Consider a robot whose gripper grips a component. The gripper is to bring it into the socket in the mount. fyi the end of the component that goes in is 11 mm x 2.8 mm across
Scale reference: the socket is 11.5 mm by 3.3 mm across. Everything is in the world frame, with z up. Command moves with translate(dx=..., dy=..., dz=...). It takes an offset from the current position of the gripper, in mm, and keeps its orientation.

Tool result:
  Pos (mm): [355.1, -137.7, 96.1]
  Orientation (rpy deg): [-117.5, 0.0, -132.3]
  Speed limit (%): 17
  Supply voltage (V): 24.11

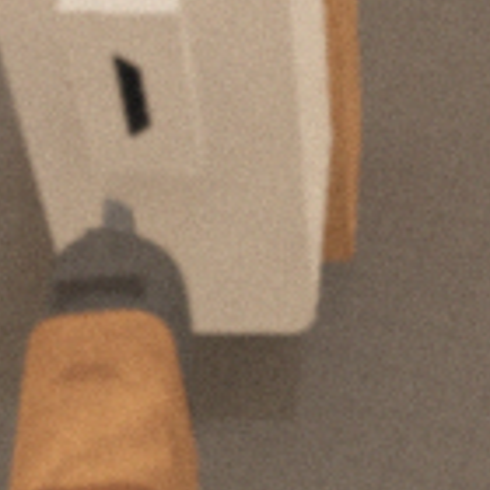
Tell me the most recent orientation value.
[-117.5, 0.0, -132.3]
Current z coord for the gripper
96.1 mm
